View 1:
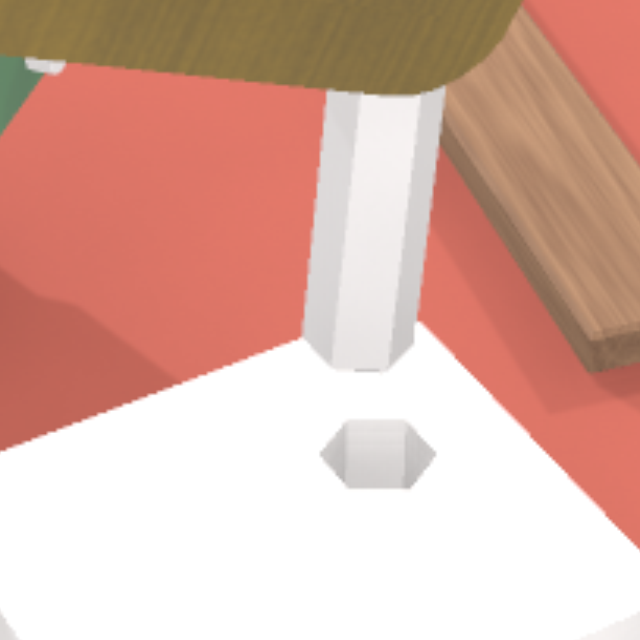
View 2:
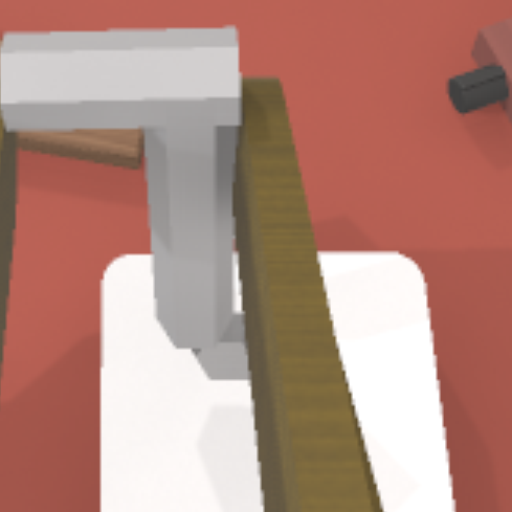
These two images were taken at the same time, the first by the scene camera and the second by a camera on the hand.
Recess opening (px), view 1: (378, 454)
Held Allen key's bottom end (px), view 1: (357, 346)
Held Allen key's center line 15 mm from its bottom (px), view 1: (373, 203)
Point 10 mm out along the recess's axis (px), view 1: (380, 367)
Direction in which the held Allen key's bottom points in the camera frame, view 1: [-0.09, 0.88, 0.48]
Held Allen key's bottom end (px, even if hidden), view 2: (194, 319)
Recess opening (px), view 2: (228, 346)
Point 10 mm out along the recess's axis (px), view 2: (232, 319)
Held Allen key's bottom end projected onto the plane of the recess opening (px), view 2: (193, 342)
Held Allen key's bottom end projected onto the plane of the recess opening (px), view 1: (355, 421)
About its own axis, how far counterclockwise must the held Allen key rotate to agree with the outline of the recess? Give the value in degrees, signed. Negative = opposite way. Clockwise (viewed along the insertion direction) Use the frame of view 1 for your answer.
0.0
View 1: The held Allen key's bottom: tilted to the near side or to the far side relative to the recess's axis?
Near side
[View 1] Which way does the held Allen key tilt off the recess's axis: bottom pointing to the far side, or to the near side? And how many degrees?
4.9° to the near side
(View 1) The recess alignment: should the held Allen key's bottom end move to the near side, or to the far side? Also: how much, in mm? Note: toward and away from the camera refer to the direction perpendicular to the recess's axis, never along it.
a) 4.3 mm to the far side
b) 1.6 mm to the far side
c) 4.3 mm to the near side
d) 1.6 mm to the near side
c
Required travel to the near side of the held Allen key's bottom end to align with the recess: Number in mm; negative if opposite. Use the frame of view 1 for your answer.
+4.3
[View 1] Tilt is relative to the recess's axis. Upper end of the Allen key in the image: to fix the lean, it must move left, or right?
left
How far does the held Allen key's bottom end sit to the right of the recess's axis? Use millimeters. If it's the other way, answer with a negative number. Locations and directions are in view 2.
-4.8
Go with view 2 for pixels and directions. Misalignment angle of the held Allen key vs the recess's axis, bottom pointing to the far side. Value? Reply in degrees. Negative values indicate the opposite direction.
-5.8
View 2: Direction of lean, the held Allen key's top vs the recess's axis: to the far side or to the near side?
Far side
